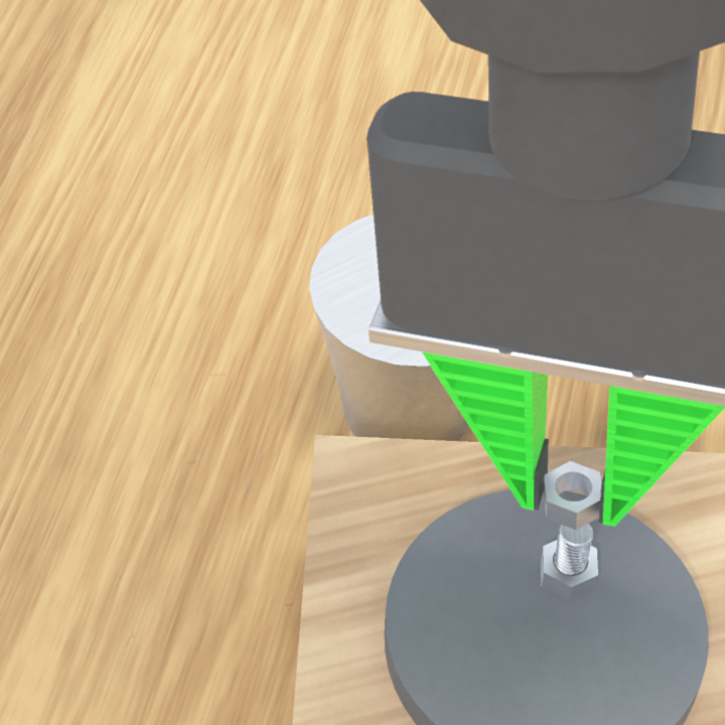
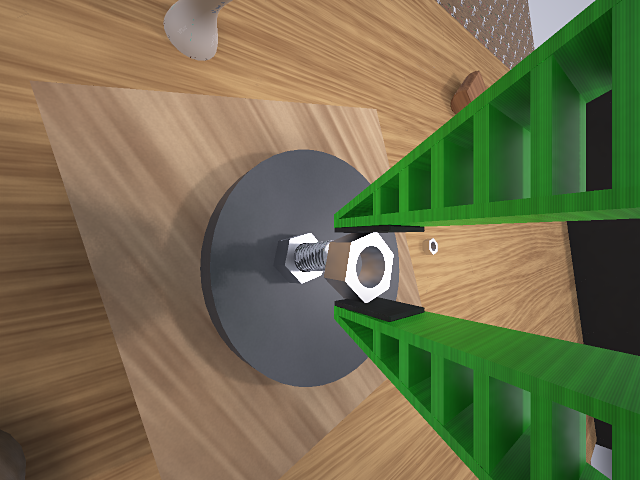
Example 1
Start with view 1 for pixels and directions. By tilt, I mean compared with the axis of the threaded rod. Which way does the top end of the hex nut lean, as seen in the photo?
Left
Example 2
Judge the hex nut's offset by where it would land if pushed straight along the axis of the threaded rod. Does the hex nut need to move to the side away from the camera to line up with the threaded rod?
No
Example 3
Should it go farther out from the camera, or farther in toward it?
Farther in toward the camera, 3 mm.
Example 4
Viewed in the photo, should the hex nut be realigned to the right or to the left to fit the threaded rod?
Right
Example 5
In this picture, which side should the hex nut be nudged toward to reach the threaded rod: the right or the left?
It should be nudged toward the right.
